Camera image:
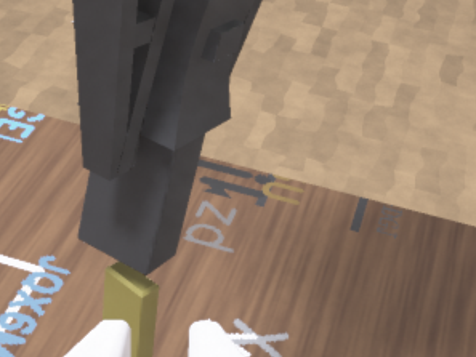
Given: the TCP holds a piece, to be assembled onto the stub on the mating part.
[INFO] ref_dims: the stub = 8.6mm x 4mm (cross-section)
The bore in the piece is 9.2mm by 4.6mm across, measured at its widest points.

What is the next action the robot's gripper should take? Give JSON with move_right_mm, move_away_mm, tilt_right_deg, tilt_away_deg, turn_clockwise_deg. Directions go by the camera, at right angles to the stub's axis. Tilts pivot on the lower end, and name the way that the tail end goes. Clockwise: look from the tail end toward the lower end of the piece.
{"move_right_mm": 1.2, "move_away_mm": -1.0, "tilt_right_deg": -7, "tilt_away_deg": -7, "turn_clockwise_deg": 12}
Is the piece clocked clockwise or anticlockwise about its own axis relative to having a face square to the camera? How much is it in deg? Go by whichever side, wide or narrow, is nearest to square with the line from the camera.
clockwise, 28°
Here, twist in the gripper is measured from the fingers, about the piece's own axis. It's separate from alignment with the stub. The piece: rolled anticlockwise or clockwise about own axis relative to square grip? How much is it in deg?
0°
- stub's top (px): (132, 275)
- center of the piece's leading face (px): (126, 246)
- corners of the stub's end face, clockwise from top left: (107, 266), (122, 257), (157, 283), (142, 293)
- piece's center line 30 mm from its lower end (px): (164, 70)
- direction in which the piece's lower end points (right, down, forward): [-0.20, 0.86, 0.48]
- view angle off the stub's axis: 48°
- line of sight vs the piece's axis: 57°
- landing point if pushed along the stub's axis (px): (124, 270)
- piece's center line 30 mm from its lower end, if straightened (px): (138, 79)
